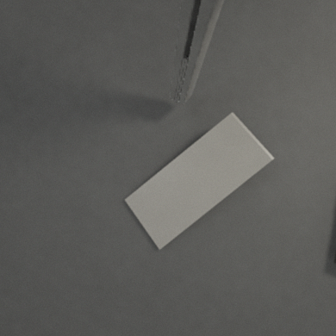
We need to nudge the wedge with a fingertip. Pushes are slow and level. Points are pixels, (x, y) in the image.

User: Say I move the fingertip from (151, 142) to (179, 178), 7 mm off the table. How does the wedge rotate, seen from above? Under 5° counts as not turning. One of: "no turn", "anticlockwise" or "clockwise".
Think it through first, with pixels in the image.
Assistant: In the image, it goes mostly down.
The center of mass is at (210, 170).
The push's line passes left of the center of mass.
Pushing down, left of the center of mass, turns it counterclockwise.
Answer: anticlockwise
